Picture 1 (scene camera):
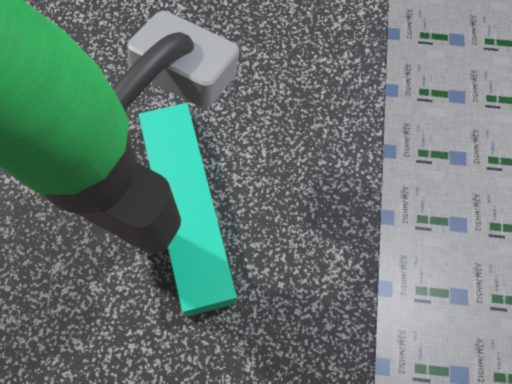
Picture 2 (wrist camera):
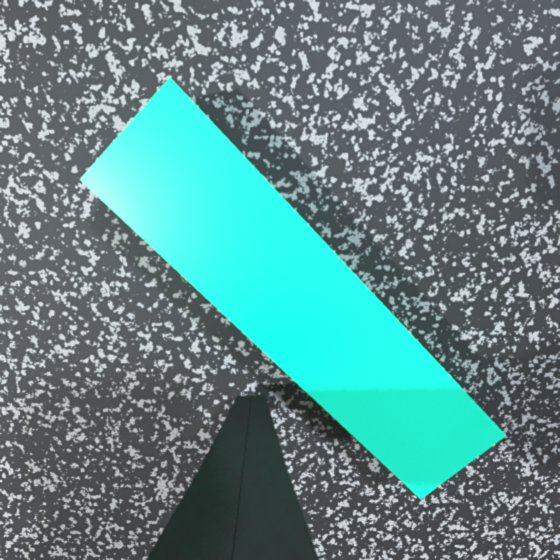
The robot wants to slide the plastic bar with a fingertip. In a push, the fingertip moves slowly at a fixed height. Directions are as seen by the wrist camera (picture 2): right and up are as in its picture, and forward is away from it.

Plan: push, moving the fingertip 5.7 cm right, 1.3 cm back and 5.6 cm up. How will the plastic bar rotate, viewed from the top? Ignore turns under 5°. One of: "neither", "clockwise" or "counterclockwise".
counterclockwise
